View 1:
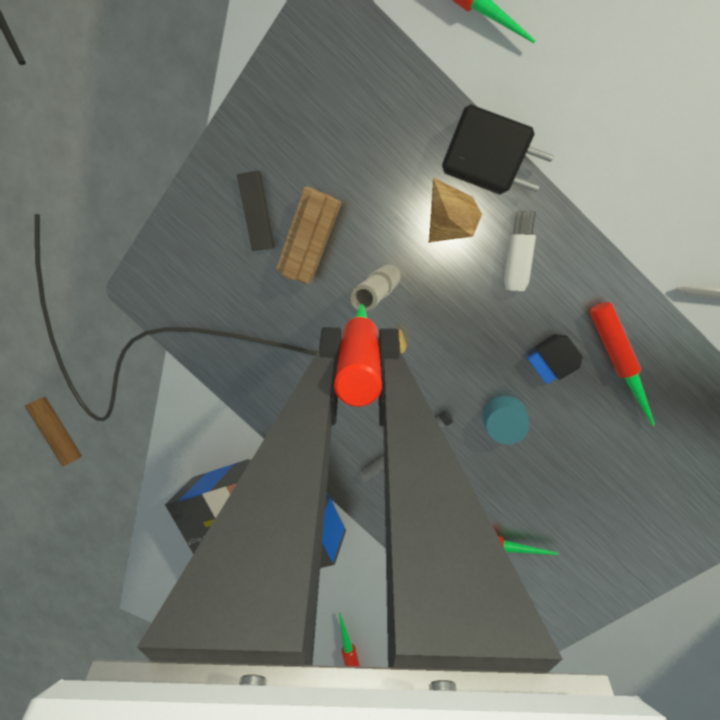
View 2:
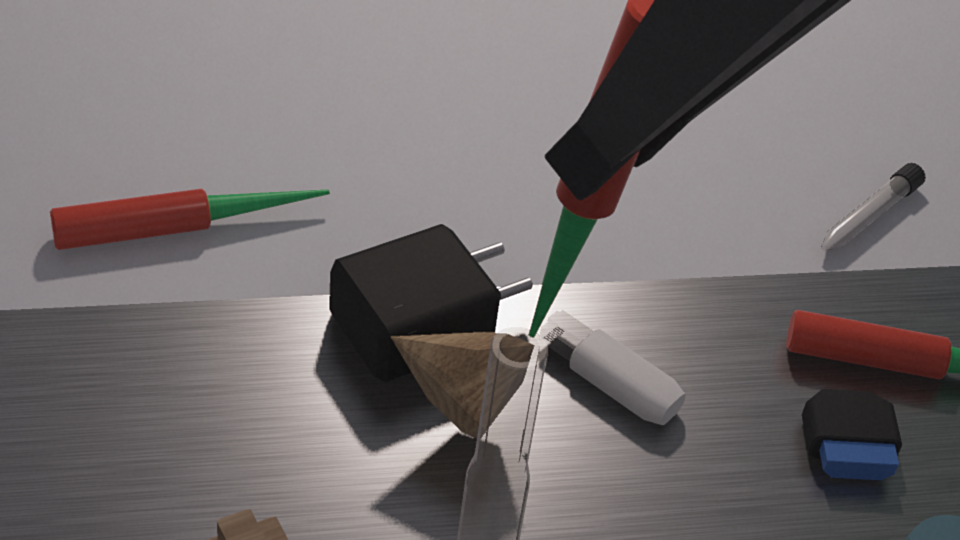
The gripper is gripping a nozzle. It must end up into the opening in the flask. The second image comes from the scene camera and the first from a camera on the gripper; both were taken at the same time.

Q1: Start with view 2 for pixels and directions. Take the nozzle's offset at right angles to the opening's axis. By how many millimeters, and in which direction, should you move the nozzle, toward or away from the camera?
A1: 1.3 mm away from the camera
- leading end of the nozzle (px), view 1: (361, 306)
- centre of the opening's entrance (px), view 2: (519, 347)
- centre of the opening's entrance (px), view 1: (363, 298)
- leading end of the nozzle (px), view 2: (531, 335)
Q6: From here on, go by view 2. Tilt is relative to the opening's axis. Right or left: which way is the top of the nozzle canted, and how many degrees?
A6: Right, 9 degrees
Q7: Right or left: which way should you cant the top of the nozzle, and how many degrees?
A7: Left, 9 degrees
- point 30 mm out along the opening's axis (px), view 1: (352, 308)
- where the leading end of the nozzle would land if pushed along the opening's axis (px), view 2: (528, 352)
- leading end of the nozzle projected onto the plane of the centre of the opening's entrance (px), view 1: (363, 303)
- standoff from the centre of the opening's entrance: 6.5 mm
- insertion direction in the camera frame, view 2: [-0.09, 0.70, 0.71]
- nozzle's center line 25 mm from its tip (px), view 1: (361, 319)
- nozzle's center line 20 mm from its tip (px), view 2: (554, 277)
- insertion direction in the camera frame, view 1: [0.19, -0.29, 0.94]
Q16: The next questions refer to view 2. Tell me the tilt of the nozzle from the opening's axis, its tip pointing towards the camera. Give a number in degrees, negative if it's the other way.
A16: +6
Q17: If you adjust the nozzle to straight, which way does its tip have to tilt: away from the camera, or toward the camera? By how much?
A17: Away from the camera, 6 degrees
